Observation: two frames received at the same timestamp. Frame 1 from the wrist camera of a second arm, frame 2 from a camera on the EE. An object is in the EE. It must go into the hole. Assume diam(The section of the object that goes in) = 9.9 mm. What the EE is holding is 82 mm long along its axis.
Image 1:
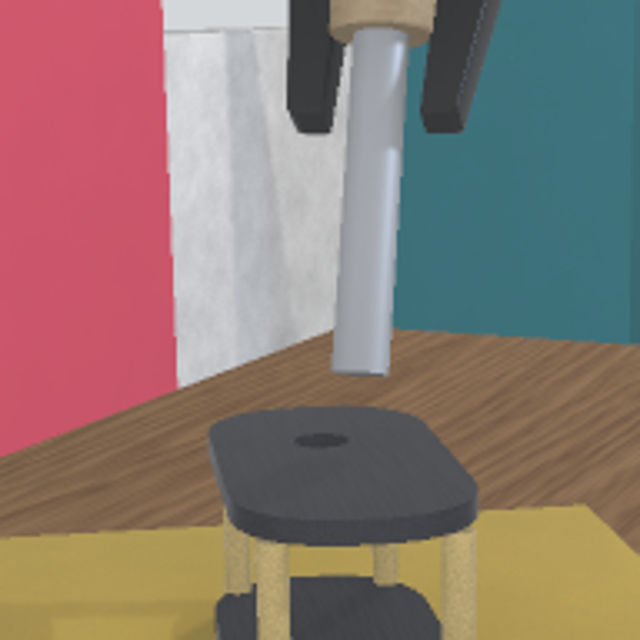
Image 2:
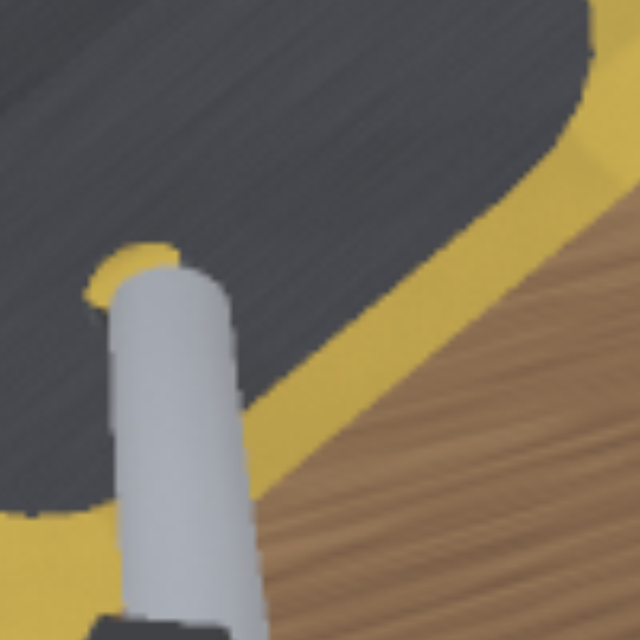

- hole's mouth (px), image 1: (321,440)
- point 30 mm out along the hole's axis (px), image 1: (317,271)
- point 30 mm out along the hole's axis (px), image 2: (269,517)
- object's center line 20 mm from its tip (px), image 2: (183,493)
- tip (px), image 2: (169,312)
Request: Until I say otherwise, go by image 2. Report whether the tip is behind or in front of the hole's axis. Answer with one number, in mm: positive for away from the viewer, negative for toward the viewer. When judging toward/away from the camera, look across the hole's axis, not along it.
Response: -7.1
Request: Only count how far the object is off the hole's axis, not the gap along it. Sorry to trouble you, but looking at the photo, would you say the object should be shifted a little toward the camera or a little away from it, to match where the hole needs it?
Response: away
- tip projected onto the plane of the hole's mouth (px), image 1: (361,442)
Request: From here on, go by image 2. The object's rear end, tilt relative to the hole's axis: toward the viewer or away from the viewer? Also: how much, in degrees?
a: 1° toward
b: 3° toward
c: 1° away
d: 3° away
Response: b
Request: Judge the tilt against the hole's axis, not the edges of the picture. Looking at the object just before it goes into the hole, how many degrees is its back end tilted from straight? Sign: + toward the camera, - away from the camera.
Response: +3°
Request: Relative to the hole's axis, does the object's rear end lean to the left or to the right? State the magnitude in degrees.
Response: 17° left
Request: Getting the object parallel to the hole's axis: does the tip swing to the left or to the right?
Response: left
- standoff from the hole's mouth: 12.2 mm
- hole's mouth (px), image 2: (140,290)
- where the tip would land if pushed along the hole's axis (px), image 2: (122,227)
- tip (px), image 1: (359,374)
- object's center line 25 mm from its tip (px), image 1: (368,231)
